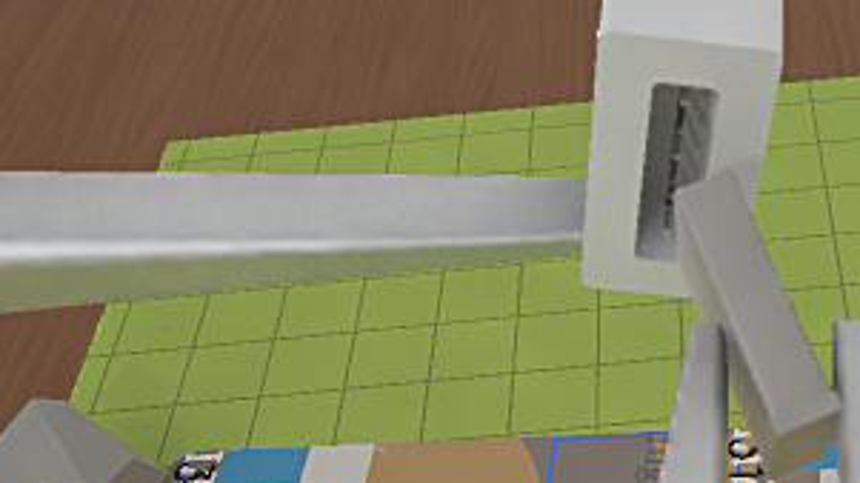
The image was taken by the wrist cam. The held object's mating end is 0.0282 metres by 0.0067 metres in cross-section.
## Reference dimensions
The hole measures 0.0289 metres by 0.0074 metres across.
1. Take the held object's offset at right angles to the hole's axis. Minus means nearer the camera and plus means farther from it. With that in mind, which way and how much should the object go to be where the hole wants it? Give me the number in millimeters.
+2 mm
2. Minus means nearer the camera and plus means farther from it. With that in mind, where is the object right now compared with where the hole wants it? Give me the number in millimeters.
-2 mm
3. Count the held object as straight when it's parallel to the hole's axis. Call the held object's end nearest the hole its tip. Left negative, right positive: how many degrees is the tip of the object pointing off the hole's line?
-26°
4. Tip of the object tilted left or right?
Left
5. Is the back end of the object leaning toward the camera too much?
No
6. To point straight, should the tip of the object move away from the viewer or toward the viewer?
away
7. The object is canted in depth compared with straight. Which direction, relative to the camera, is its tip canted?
Toward the camera
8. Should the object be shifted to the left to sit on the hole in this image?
Yes
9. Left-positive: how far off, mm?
-4 mm
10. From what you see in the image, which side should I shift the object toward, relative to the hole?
The left
